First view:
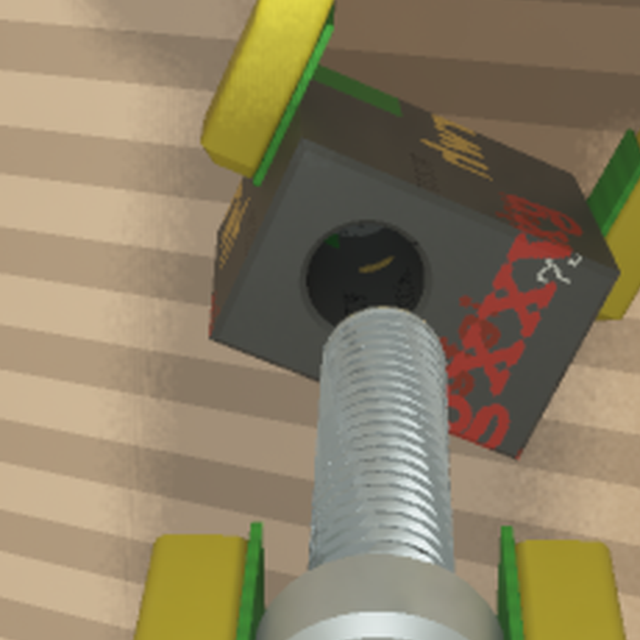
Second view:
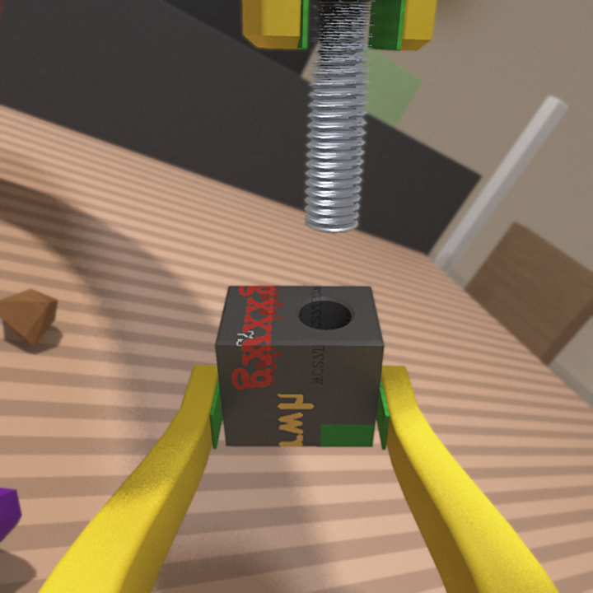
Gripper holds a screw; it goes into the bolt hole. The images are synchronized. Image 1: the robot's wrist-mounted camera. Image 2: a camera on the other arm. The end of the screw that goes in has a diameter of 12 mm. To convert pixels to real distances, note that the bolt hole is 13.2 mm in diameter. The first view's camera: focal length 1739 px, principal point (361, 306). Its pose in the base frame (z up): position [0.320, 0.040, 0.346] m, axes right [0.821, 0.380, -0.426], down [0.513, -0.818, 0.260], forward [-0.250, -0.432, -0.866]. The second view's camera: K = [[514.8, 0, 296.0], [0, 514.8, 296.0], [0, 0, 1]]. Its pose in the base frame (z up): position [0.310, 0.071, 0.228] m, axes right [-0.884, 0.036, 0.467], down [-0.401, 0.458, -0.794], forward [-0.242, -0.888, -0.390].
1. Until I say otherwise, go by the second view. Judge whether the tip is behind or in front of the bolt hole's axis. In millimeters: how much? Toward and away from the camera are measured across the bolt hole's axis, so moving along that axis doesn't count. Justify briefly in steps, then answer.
The second view: tip at (331, 224), bolt hole at (325, 312)
The first view: tip at (383, 357), bolt hole at (366, 282)
Let g be the gap along the axis, d the offset away from the second view's camera, and s the offset to the right in the second view
s ≈ 0.6 mm
In the second view it looks 19.2 mm out along the axis: 0.83 g + 0.56 d = 19.2
In the first view it looks 0.8 mm across the axis (right is positive): -0.57 d - 0.82 s = 0.8
Solving: g = 24.7 mm, d = -2.3 mm
Final answer: 2.3 mm in front
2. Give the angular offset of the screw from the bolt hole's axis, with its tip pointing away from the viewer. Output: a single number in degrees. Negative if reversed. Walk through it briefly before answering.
Tip at (331, 224)
30 mm back along its center line: (339, 75)
If it were straight, that would be at (336, 77)
The difference has a component of 2.8 px away from the viewer
At about 0.95 px/mm, that's 2.8 / 0.95 = 2.9 mm
Its rear end leans asin(2.9 / 30) = 6° that way, so its tip points toward the viewer
Final answer: -6
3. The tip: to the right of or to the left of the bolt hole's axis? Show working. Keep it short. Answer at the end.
Tip at (331, 224), bolt hole at (325, 312)
Gap along the axis ≈ 24.8 mm
Pushed straight in, it lands at (327, 317)
Its miss has a component of 2.5 px to the right
Scale that way ≈ 4.07 px/mm
Offset = 2.5 / 4.07 = 0.6 mm
Final answer: Right
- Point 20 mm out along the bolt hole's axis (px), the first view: (375, 358)
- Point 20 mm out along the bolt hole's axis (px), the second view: (327, 239)
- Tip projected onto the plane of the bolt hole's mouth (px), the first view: (371, 263)
